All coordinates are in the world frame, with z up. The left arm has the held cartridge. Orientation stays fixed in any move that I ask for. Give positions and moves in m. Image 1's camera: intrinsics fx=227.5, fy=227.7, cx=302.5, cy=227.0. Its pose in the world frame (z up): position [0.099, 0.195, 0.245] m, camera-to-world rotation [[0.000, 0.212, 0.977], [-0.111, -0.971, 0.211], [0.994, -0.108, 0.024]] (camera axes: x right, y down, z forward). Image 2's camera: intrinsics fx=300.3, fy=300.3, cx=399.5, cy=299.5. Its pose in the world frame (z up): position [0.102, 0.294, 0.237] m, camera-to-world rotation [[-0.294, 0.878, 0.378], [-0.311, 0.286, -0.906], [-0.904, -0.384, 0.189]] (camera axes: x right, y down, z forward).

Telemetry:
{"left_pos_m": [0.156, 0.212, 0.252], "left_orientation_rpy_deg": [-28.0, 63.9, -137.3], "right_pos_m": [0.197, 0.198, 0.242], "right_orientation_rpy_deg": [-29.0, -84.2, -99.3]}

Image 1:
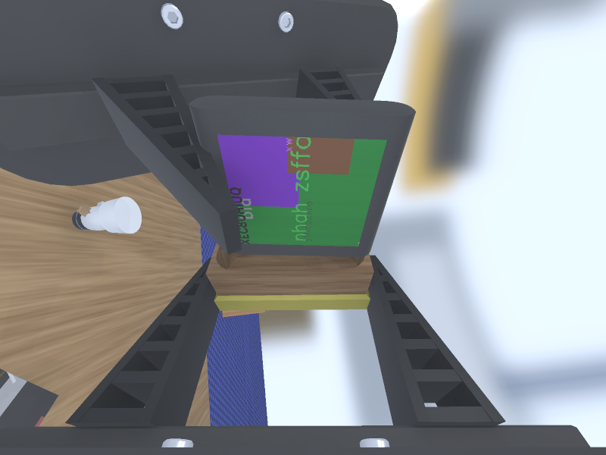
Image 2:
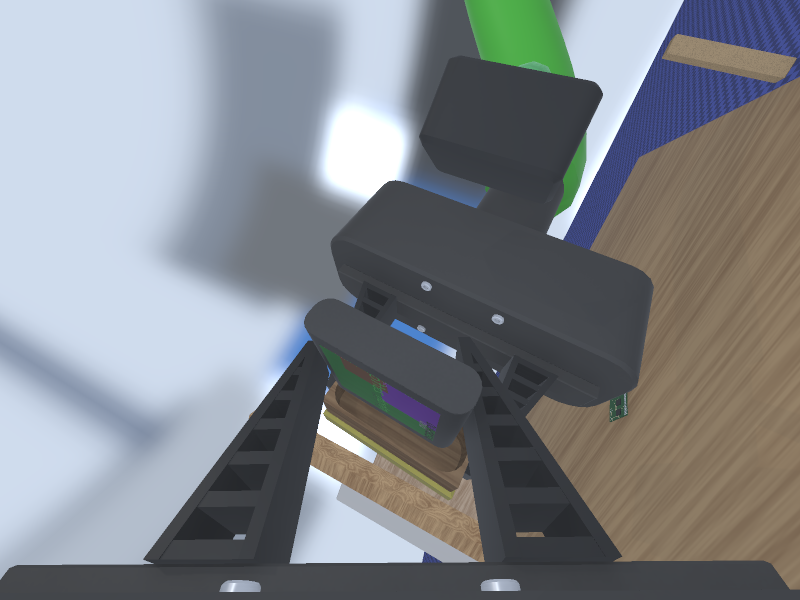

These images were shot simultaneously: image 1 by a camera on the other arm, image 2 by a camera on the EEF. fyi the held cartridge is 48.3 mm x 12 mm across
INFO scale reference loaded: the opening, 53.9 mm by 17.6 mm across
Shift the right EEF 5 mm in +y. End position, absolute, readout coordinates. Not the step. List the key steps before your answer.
Now at [0.197, 0.198, 0.242]
Move by [0.000, 0.005, 0.000]
x: 0.197 + 0.000 = 0.197
y: 0.198 + 0.005 = 0.203
z: 0.242 + 0.000 = 0.242
So: [0.197, 0.203, 0.242]
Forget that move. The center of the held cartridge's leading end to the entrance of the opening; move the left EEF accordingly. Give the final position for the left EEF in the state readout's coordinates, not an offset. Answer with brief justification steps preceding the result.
Now at [0.156, 0.212, 0.252]
Move by [0.006, -0.001, -0.004]
x: 0.156 + 0.006 = 0.162
y: 0.212 - 0.001 = 0.211
z: 0.252 - 0.004 = 0.248
So: [0.162, 0.211, 0.248]
